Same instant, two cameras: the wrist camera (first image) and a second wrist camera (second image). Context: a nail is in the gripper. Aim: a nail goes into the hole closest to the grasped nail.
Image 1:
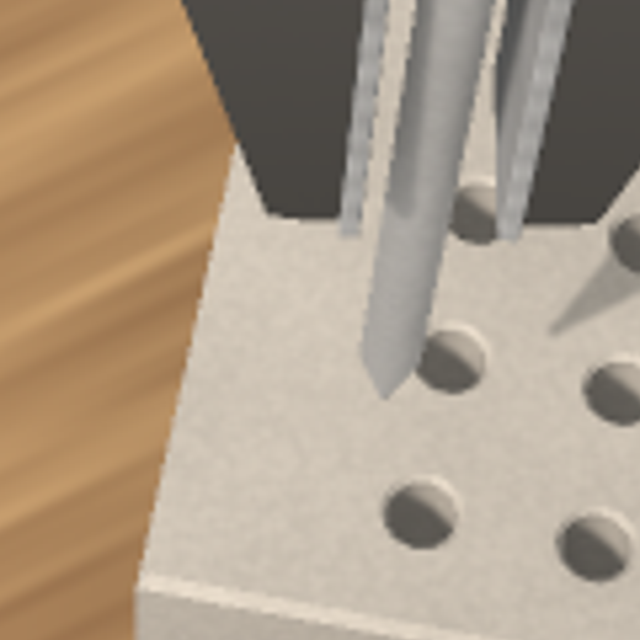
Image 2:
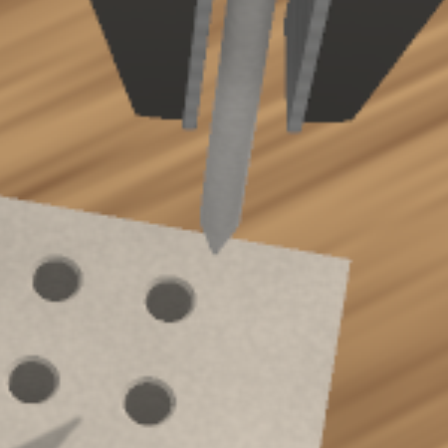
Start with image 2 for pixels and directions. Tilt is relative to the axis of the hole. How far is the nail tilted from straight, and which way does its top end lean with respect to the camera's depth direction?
2 degrees, top end away from the camera

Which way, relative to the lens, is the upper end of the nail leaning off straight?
Away from the lens

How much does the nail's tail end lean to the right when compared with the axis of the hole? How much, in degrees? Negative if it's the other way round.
0

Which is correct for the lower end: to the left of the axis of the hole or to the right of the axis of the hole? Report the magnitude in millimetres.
Right, 3.4 mm

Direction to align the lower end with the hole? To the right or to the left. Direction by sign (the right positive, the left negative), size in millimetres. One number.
-3.4

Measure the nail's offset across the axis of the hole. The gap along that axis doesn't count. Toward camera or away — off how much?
1.2 mm toward the camera.

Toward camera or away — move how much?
1.2 mm away from the camera.
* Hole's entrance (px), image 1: x=423, y=511
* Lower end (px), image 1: x=383, y=395
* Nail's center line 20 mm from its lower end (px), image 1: x=417, y=208
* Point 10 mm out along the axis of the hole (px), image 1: x=440, y=432
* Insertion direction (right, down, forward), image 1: [-0.03, 0.32, 0.95]
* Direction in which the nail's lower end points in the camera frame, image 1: [-0.03, 0.29, 0.96]
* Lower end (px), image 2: x=214, y=252
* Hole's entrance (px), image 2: x=168, y=299
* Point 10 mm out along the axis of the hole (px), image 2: x=175, y=241
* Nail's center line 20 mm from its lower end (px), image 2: x=236, y=104
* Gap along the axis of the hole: 11.1 mm
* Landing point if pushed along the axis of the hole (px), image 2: x=204, y=316
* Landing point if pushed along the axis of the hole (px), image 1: x=368, y=485
